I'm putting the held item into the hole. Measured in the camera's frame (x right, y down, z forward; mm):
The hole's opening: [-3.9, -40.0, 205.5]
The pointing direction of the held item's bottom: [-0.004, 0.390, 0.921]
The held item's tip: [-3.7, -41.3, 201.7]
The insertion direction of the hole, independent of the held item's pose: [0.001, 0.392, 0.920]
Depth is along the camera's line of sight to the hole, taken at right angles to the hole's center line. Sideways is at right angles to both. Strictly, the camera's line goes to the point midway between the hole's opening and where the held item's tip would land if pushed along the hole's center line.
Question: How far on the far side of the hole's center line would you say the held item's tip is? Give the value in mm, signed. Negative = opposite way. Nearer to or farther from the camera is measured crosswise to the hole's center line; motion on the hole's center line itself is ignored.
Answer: -0.3
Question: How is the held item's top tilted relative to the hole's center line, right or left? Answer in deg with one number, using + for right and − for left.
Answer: 0
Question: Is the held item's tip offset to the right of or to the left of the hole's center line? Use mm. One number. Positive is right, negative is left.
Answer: 0.2
